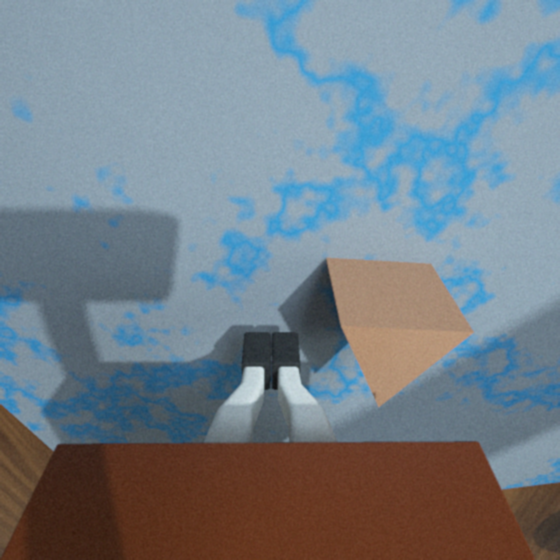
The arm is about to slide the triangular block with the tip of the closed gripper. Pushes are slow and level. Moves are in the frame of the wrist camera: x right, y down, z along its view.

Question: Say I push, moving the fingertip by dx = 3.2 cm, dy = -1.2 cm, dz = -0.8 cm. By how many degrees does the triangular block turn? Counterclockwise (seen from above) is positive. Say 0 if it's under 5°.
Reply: 0
